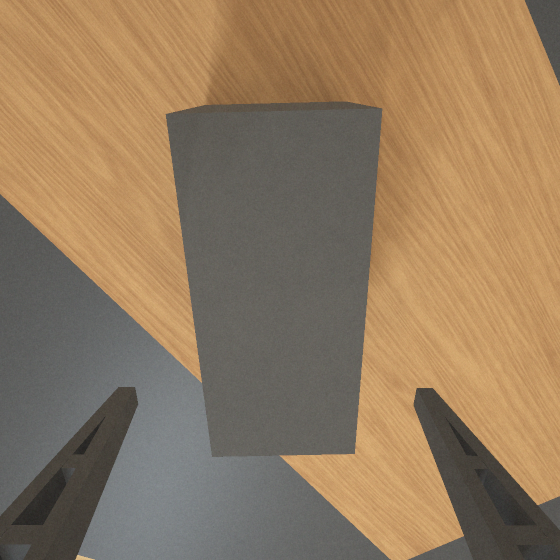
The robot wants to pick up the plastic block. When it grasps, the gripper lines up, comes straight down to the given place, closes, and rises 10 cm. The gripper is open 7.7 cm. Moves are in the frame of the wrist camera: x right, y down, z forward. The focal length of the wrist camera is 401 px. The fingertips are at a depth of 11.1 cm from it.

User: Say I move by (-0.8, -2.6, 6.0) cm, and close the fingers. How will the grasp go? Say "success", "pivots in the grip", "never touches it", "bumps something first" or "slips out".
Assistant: bumps something first
